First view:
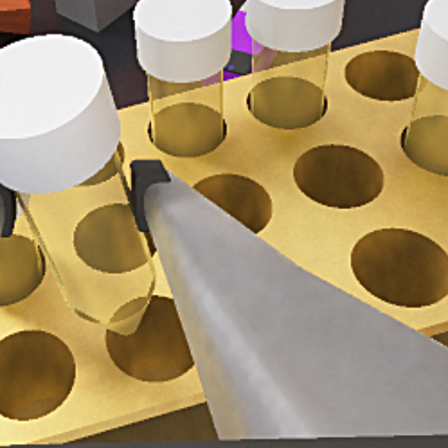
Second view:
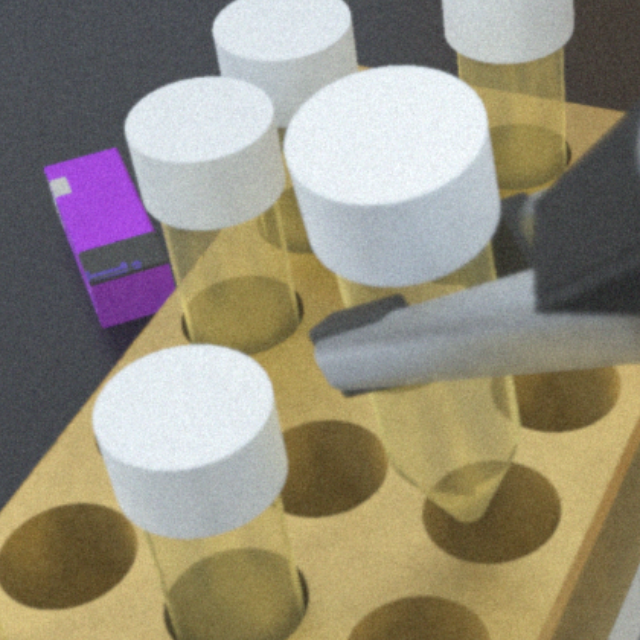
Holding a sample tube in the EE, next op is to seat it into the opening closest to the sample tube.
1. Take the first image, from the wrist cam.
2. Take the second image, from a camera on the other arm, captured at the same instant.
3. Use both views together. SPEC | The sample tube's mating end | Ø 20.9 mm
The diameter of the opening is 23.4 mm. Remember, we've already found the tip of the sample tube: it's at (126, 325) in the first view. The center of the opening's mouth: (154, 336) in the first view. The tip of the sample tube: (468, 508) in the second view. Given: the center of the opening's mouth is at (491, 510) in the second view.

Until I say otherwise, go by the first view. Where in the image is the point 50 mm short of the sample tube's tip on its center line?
(73, 191)

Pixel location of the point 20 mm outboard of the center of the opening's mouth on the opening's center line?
(148, 289)

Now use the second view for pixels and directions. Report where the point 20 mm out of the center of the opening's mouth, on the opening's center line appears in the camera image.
(484, 425)

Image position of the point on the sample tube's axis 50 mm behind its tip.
(421, 295)

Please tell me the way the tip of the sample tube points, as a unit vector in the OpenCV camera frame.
[0.11, 0.59, 0.80]

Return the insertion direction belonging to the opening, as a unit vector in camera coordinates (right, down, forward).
[0.05, 0.68, 0.73]

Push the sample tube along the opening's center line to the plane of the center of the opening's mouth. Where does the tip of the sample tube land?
(471, 534)

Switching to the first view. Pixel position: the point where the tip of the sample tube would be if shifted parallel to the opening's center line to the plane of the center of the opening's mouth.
(128, 339)

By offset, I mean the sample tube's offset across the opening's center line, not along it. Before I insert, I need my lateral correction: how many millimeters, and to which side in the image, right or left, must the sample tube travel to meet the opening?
6.1 mm, right

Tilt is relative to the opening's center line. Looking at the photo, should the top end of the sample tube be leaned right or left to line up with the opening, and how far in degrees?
Right, 7°

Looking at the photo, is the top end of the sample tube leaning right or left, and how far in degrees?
Left, 7°
